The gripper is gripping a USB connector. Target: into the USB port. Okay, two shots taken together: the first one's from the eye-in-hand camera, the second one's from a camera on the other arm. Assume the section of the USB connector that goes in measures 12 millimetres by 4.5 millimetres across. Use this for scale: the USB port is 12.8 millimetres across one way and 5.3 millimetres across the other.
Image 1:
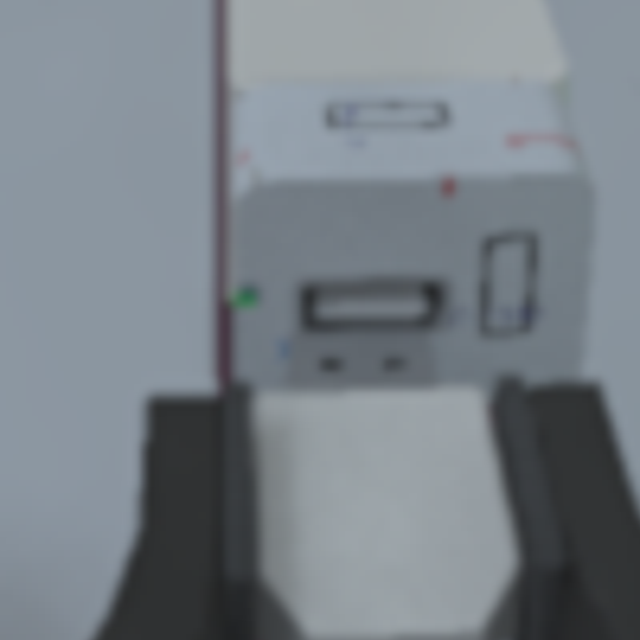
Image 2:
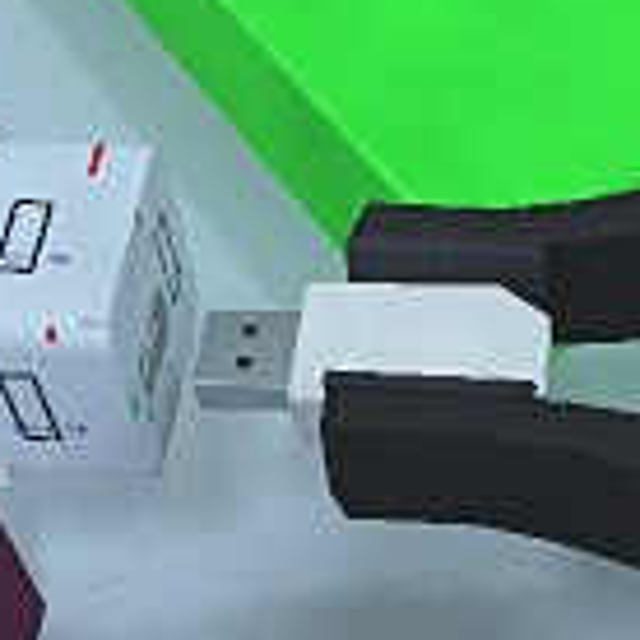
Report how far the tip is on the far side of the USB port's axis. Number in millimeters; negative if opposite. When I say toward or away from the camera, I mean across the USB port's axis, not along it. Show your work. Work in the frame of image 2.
Image 2: tip at (204, 359), USB port at (154, 344)
Image 1: tip at (358, 349), USB port at (372, 307)
Let g be the gap along the axis, d the offset away from image 2's camera, and s the offset downward in image 2
s ≈ 1.4 mm
In image 2 it looks 5.8 mm out along the axis: 0.96 g + 0.28 d = 5.8
In image 1 it looks -1.7 mm across the axis (right is positive): 0.6 d - 0.8 s = -1.7
Solving: g = 6.3 mm, d = -1.0 mm
Answer: -1.0
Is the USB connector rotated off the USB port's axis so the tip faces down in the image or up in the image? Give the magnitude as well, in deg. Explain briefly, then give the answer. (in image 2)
Tip at (204, 359)
30 mm back along its center line: (450, 365)
If it were straight, that would be at (450, 369)
The difference has a component of 4.4 px up in the image
At about 8.76 px/mm, that's 4.4 / 8.76 = 0.5 mm
Its back end leans asin(0.5 / 30) = 1° that way, so its tip points down in the image
Answer: down, 1°
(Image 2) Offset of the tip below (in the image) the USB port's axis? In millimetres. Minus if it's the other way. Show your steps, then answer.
Tip at (204, 359), USB port at (154, 344)
Gap along the axis ≈ 6.3 mm
Pushed straight in, it lands at (152, 356)
Its miss has a component of 12.5 px down in the image
Scale that way ≈ 8.65 px/mm
Offset = 12.5 / 8.65 = 1.4 mm
Answer: 1.4
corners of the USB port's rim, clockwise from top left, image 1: (301, 285), (444, 282), (442, 328), (300, 331)
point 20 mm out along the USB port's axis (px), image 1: (388, 436)
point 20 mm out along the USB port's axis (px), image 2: (317, 351)
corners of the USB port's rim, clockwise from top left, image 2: (159, 289), (168, 321), (150, 399), (139, 368)
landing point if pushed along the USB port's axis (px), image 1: (354, 311)
